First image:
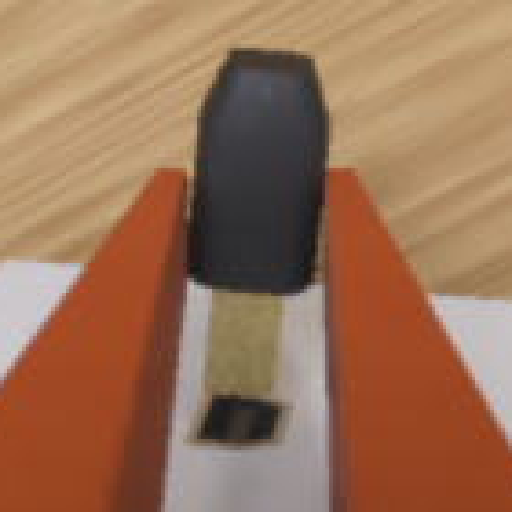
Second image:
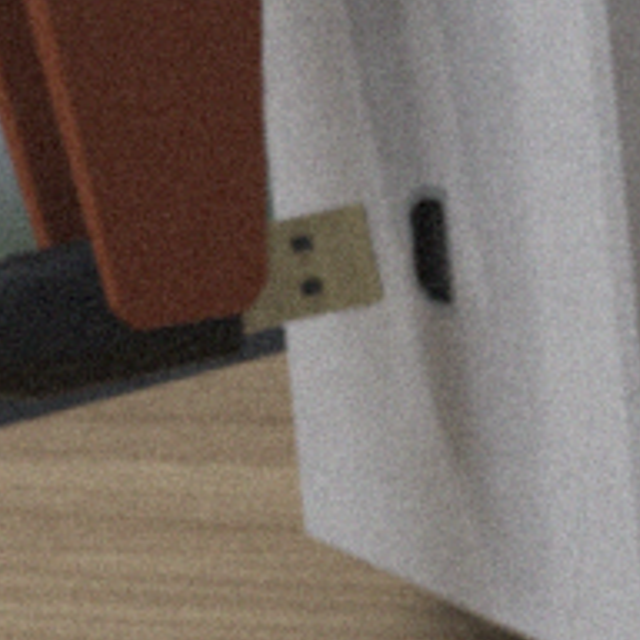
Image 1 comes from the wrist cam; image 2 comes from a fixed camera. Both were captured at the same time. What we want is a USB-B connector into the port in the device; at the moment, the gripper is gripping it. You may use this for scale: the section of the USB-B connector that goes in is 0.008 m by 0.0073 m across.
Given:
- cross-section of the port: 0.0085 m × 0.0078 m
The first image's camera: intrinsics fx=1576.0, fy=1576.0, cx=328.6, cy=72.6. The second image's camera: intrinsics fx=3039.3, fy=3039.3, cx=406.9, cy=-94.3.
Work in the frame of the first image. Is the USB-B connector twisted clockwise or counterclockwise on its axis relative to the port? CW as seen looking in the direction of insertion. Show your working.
Across its tip, its midline runs from [204, 371] to [274, 377]
Matched to the port, that would run from [205, 368] to [273, 380]
So it's rolled about 10° counterclockwise
Answer: counterclockwise
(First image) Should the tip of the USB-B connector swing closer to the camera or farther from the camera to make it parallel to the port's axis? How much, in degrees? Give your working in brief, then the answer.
If it were straight, the USB-B connector would be seen about 57° from end-on
It's seen about 61° from end-on
Its back end leans 61 - 57 = 4° farther from the camera, so its tip points closer to the camera
Answer: farther, 4°
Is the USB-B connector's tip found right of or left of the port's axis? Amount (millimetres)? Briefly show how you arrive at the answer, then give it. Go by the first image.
Tip at [239, 374], port at [241, 419]
Gap along the axis ≈ 5.7 mm
Pushed straight in, it lands at [240, 420]
Its miss has a component of 1.0 px left
Scale that way ≈ 9.49 px/mm
Offset = 1.0 / 9.49 = 0.1 mm
Answer: left, 0.1 mm
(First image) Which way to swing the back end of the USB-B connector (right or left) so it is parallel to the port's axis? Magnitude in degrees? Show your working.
Tip at [239, 374]
30 mm back along its center line: [266, 104]
If it were straight, that would be at [234, 110]
The difference has a component of 32.8 px right
At about 10.26 px/mm, that's 32.8 / 10.26 = 3.2 mm
Its back end leans asin(3.2 / 30) = 6° that way, so its tip points left
Answer: left, 6°
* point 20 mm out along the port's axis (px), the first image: [237, 252]
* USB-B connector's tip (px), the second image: [365, 255]
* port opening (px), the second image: [430, 249]
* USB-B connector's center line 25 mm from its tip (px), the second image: [64, 319]
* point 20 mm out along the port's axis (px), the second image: [196, 281]
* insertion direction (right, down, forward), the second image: [0.93, -0.09, 0.35]
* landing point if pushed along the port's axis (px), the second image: [430, 246]
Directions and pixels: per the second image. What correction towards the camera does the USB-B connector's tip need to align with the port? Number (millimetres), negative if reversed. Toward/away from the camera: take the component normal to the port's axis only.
-0.1
